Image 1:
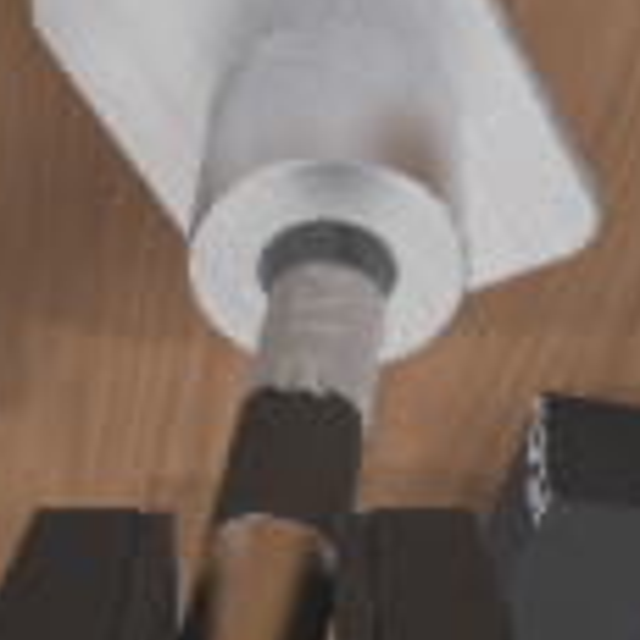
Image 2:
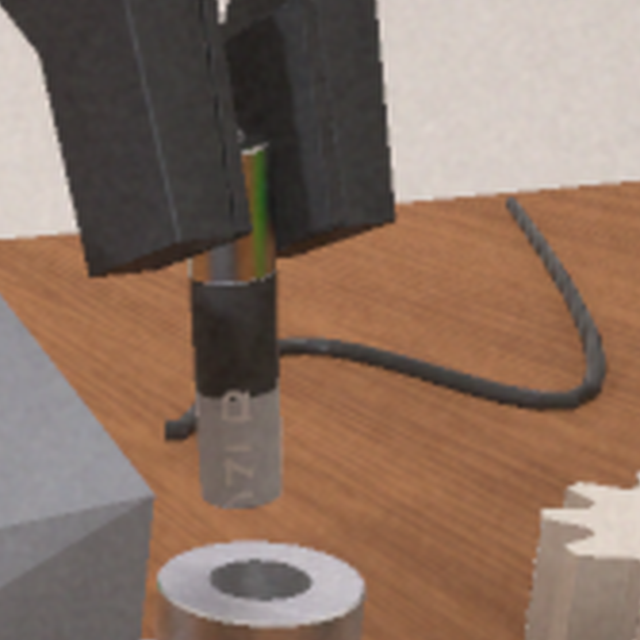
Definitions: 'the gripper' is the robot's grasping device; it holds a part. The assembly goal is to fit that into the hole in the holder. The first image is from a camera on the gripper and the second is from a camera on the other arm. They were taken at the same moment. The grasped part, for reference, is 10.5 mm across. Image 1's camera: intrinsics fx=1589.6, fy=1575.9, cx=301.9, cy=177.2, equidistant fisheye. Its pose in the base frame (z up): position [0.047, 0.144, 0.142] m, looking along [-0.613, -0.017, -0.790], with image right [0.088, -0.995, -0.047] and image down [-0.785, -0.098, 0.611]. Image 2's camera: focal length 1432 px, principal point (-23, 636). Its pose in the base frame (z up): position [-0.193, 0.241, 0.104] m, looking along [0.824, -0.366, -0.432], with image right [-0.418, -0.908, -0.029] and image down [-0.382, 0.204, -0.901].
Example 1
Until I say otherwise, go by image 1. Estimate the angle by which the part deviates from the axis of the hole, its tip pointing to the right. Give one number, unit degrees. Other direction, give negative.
6
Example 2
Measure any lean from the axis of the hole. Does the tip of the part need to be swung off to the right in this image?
No.
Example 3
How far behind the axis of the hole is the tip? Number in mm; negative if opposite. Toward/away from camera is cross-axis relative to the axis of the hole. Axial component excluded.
-5
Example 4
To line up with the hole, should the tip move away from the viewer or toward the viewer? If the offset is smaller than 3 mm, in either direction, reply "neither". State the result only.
away
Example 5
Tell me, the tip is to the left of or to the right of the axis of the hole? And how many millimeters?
0 mm
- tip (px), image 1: (328, 305)
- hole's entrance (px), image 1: (327, 273)
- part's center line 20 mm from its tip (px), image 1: (291, 473)
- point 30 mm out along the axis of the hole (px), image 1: (314, 516)
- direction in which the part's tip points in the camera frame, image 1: [0.16, -0.60, 0.78]
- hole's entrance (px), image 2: (260, 579)
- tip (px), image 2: (241, 494)
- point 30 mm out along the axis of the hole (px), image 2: (274, 351)
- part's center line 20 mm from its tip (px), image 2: (235, 345)
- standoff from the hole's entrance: 10 mm
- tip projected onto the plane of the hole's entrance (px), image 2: (237, 566)
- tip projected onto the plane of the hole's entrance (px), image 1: (332, 232)
